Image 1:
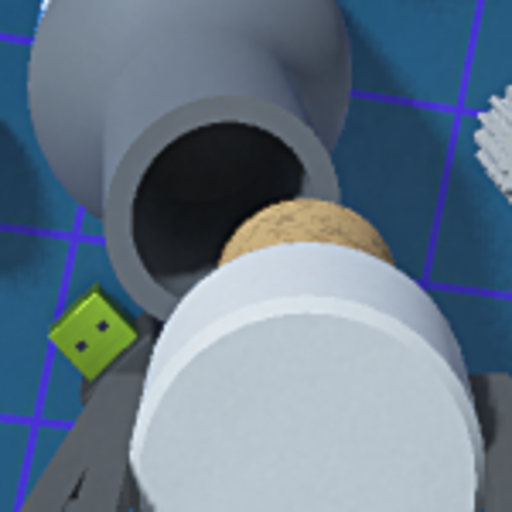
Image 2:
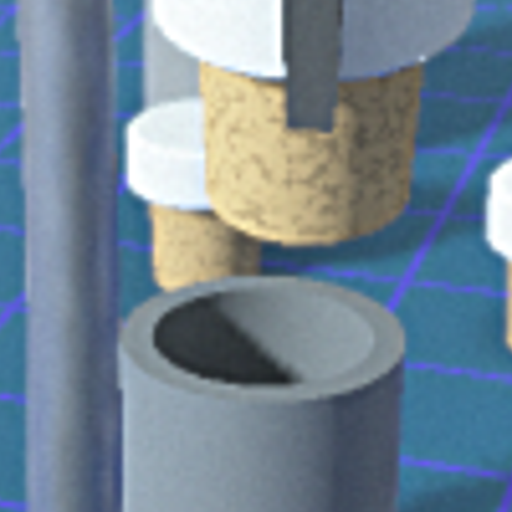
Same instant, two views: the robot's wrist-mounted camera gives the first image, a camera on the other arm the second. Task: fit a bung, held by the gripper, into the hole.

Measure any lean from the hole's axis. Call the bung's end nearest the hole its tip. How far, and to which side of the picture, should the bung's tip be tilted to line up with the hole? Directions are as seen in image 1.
9.2° to the left
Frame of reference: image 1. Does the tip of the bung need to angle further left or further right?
Further left
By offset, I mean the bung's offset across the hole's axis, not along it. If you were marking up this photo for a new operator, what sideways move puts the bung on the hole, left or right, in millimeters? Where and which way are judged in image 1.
Left, 7.0 mm
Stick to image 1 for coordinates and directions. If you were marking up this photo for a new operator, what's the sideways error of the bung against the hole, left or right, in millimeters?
Right, 7.0 mm
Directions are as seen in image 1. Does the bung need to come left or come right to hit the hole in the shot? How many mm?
Left, 7.0 mm
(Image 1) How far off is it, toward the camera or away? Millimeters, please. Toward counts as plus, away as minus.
-5.9 mm
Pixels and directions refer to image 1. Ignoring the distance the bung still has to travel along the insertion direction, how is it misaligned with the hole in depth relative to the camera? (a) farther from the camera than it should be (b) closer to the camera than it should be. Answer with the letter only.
a
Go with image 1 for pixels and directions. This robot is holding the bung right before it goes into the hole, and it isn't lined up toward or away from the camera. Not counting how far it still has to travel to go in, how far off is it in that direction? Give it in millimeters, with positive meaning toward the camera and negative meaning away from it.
-5.9 mm
